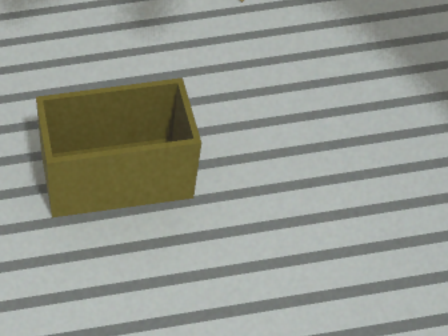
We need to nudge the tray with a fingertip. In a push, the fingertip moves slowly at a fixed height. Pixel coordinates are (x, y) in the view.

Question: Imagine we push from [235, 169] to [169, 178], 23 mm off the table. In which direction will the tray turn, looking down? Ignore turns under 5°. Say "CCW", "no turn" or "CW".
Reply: CW

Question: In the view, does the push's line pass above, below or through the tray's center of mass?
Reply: Below it

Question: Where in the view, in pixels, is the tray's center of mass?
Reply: [116, 152]

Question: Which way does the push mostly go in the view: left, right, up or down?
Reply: left
